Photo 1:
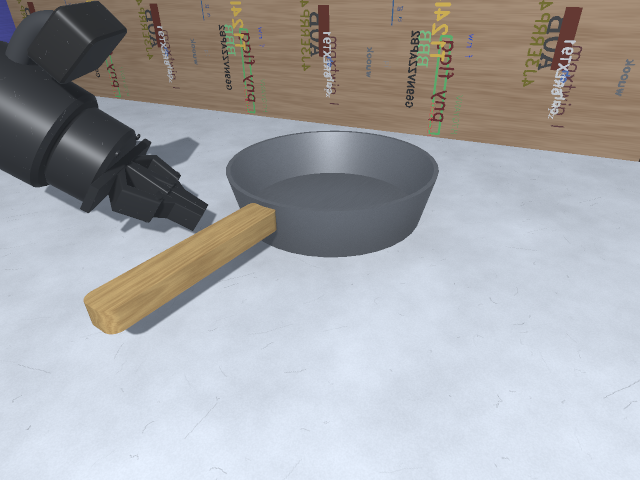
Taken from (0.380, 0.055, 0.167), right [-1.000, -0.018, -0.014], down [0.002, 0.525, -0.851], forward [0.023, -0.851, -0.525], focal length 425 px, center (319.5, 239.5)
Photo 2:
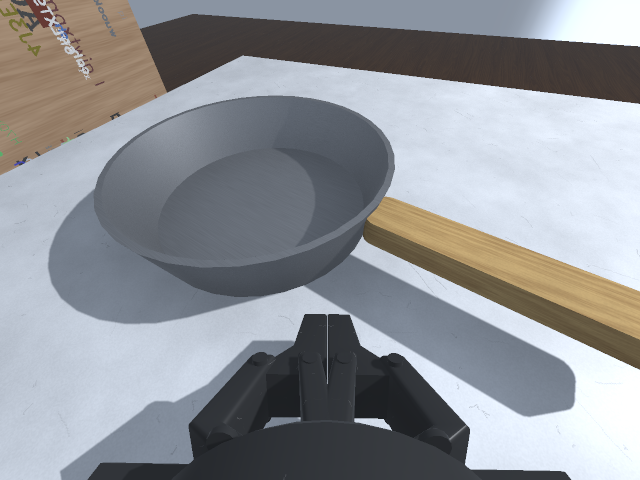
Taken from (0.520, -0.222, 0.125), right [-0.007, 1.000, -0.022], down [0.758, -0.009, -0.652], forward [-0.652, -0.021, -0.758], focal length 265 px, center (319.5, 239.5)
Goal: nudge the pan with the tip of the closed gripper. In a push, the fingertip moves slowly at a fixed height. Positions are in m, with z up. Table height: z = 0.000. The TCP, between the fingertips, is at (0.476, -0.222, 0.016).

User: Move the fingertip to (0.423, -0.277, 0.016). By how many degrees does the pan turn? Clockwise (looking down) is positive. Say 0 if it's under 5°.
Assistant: 23

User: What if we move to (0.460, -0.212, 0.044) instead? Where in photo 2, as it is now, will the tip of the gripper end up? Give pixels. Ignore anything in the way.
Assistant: (354, 259)

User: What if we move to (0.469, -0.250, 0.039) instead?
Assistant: (252, 288)

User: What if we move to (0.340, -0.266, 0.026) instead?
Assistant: (264, 142)

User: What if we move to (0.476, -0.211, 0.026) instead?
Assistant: (354, 319)

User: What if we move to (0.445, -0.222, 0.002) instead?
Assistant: (326, 283)

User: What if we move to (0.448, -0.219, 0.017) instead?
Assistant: (332, 273)
